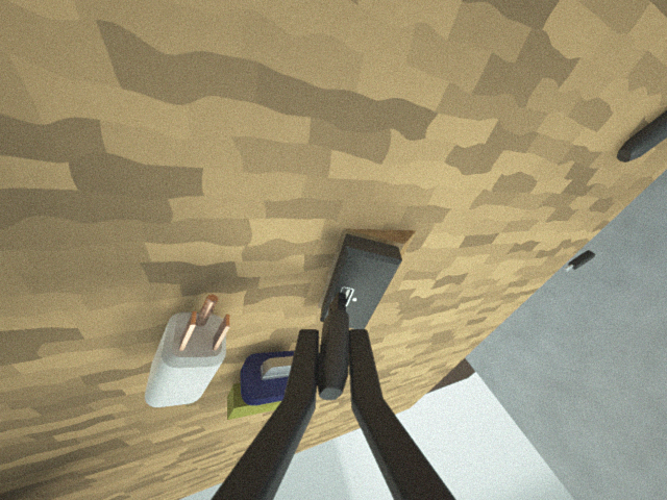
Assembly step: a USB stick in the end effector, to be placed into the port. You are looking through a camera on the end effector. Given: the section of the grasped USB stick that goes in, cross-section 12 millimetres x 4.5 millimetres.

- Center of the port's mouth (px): (344,296)
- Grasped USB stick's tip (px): (337,299)
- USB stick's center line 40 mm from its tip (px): (331,381)
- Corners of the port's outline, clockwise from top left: (343,287), (353,289), (346,305), (336,303)
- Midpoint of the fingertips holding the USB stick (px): (333,337)
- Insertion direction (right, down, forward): [0.06, -0.58, 0.81]
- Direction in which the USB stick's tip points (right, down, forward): [0.07, -0.58, 0.81]
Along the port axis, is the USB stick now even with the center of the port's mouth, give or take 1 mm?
No
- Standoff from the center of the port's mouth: 2.8 mm
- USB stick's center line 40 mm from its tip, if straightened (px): (332,381)
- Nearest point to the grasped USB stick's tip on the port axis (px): (344,300)
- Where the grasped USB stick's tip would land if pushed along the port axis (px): (337,295)
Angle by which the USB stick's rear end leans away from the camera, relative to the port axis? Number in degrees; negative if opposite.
0.3
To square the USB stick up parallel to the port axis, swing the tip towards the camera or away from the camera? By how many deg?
Away, 0.3 degrees
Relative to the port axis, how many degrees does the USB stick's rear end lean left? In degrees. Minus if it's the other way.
0.7
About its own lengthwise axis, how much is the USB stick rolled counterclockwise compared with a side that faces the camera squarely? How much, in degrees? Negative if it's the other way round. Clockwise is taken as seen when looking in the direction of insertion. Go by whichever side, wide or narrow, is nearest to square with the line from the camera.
-21.9
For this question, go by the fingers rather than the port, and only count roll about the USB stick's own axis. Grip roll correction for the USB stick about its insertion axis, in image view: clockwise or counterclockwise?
counterclockwise
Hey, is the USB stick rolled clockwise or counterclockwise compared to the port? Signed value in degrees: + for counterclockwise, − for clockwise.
-10.0
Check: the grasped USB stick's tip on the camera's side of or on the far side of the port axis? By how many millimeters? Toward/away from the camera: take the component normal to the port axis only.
Camera's side, 0.6 mm
